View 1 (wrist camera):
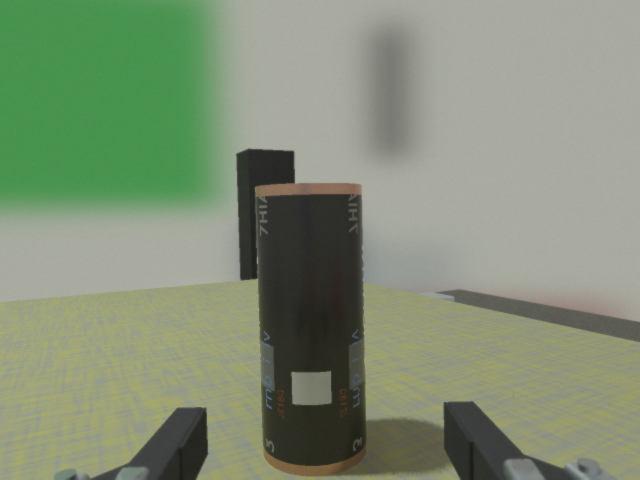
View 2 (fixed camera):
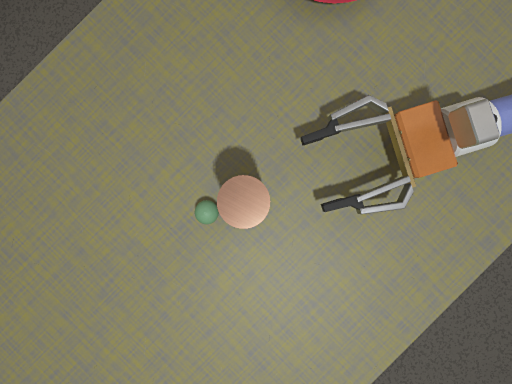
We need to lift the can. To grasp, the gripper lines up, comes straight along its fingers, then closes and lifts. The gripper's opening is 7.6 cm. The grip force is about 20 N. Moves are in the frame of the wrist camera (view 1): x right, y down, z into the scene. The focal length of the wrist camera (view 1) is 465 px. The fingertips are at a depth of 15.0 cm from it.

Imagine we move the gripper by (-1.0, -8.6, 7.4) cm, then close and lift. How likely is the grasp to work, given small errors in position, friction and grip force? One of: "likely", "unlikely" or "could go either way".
could go either way
